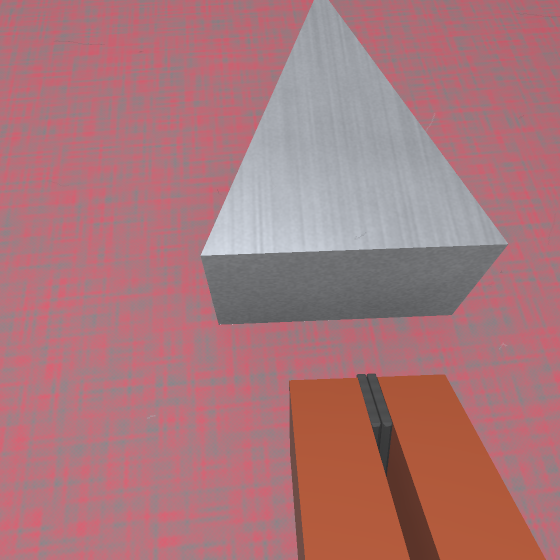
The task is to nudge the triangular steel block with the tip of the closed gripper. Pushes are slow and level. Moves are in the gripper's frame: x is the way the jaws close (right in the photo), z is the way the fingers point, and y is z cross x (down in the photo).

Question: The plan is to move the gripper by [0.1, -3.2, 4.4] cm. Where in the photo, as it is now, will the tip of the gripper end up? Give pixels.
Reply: [340, 194]

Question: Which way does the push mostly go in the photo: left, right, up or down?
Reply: up

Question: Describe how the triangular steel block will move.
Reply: It slides along with almost no turn.
